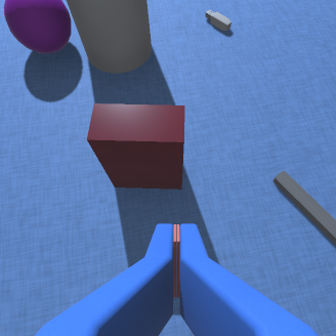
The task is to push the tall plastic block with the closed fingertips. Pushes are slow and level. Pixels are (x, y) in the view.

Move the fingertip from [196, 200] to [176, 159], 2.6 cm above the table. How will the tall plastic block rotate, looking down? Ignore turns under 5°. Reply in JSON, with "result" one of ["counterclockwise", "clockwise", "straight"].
{"result": "counterclockwise"}
